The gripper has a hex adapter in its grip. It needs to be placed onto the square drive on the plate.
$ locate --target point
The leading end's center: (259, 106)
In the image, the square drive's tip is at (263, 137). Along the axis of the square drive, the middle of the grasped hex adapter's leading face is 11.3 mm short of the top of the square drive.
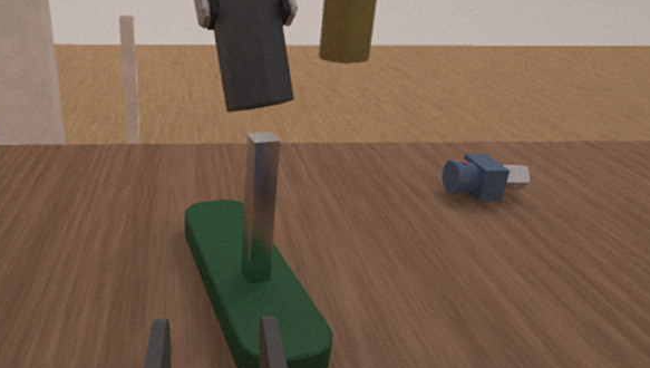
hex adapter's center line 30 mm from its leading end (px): (245, 17)
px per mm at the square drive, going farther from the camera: 1.0
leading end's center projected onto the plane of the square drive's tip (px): (258, 137)
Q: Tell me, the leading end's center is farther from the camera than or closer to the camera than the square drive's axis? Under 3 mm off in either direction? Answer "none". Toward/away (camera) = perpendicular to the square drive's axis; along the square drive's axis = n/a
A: none
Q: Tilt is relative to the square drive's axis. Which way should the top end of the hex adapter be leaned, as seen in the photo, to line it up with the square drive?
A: Right
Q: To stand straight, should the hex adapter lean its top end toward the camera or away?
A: toward
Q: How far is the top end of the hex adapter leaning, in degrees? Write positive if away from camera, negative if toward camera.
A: +20°
